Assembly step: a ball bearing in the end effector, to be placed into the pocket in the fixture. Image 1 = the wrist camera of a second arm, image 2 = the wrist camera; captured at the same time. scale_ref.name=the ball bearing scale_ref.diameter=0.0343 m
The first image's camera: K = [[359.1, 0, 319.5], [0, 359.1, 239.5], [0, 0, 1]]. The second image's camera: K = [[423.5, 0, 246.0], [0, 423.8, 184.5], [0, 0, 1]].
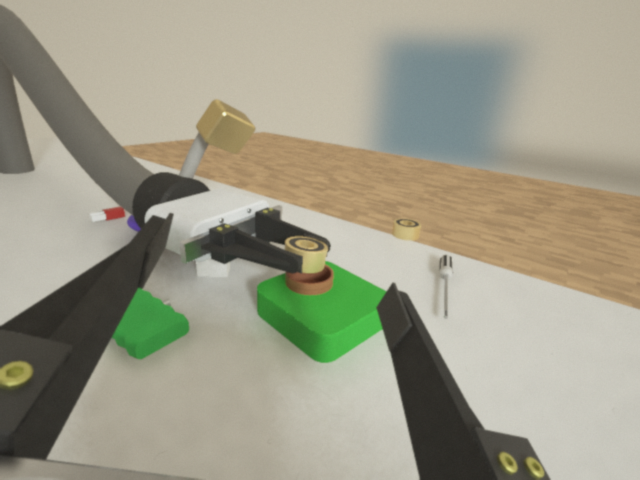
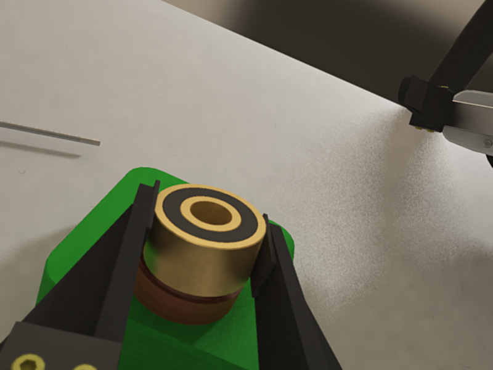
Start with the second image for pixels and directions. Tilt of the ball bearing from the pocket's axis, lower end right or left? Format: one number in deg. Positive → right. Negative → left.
8
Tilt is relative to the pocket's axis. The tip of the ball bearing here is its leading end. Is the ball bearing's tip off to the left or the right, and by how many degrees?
The right, 8°
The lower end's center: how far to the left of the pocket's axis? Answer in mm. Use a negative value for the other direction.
-1.9
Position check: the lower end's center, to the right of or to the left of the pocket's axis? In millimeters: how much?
Right, 1.9 mm
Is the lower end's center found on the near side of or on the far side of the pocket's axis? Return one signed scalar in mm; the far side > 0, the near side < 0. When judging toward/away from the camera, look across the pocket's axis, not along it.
-6.0
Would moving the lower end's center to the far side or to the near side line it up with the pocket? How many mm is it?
Far side, 6.0 mm
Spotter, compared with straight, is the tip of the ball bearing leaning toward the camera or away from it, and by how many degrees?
Toward the camera, 2°
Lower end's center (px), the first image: [303, 263]
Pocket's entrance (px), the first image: [309, 271]
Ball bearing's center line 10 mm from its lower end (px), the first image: [305, 252]
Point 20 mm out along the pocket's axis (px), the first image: [310, 249]
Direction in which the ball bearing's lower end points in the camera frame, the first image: [-0.17, 0.93, 0.33]
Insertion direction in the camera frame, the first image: [-0.06, 0.91, 0.40]
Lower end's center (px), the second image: [198, 257]
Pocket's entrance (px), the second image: [192, 257]
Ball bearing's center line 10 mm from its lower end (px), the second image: [205, 231]
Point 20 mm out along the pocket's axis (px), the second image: [213, 211]
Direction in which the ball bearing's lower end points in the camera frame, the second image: [-0.27, 0.86, 0.44]
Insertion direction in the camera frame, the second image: [-0.39, 0.80, 0.46]
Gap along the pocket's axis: 5.8 mm
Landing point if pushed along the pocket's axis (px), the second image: [192, 270]
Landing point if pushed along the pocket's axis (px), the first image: [303, 269]
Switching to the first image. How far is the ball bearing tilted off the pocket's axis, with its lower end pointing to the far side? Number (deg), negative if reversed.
-4
